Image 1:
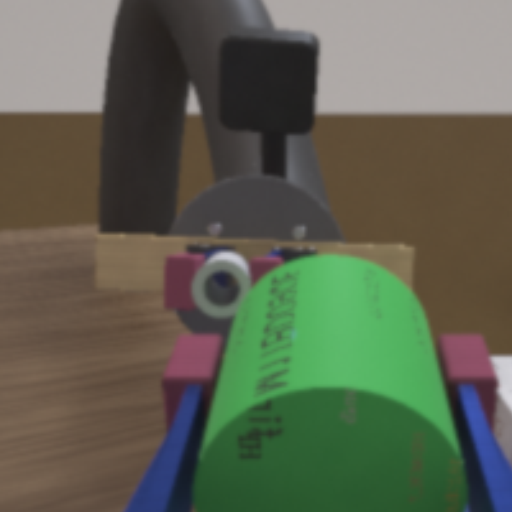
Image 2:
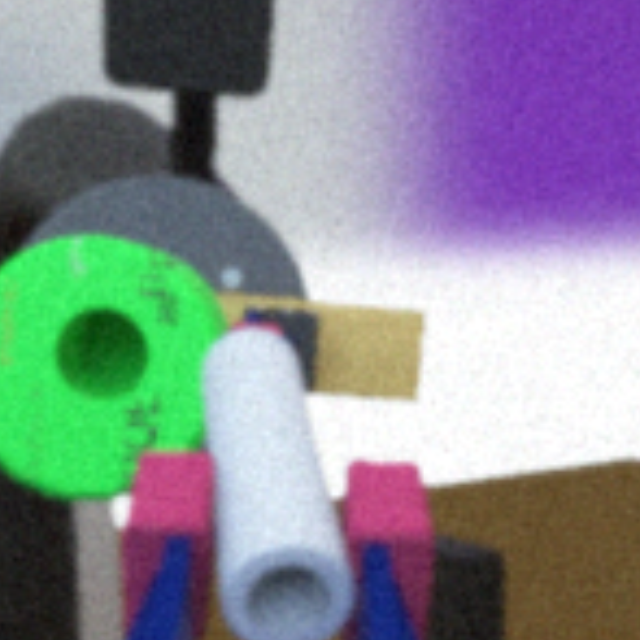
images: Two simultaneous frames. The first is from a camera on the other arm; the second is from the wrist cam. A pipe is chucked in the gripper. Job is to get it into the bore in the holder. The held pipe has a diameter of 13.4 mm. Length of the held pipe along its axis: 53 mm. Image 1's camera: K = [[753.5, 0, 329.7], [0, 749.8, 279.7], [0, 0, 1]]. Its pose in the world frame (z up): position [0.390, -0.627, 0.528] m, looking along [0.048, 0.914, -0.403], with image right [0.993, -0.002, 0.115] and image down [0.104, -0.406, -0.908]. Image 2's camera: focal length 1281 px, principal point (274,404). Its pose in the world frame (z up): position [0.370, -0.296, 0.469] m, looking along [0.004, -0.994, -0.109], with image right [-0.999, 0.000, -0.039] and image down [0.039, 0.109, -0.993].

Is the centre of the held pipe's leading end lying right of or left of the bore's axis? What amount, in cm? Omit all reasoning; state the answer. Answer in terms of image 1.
left, 2.3 cm
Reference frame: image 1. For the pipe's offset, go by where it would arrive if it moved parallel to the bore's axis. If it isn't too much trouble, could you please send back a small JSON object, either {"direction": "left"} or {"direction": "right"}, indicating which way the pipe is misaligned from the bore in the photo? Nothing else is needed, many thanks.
{"direction": "left"}
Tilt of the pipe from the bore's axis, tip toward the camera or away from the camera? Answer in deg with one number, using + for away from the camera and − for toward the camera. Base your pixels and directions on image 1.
-21.4
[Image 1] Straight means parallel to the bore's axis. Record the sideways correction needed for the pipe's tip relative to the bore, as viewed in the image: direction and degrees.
Left, 2.9°
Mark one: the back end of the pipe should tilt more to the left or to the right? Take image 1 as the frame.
right
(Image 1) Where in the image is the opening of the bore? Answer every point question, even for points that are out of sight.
(320,330)
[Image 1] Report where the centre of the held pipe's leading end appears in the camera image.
(221,288)
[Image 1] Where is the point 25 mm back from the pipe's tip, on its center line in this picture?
(224,280)
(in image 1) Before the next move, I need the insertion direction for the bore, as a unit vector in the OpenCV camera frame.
[0.00, 0.42, -0.91]
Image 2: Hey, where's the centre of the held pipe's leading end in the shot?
(250,374)
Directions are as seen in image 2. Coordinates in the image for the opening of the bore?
(102,353)
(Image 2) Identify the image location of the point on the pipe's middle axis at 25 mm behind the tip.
(265,463)
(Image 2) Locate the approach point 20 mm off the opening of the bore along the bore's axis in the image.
(82,362)
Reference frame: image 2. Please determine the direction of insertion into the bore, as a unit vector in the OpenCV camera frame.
[0.00, -0.10, 1.00]
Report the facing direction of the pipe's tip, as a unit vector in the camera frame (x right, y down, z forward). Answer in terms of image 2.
[-0.09, -0.45, 0.89]
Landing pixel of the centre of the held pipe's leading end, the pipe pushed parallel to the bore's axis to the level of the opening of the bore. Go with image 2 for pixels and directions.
(253,365)
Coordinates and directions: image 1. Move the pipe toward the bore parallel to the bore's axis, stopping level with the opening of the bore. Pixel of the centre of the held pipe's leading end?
(209,329)
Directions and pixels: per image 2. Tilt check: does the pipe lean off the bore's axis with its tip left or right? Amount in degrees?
left, 5.1 degrees
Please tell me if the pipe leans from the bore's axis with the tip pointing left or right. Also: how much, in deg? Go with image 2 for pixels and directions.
left, 5.1 degrees
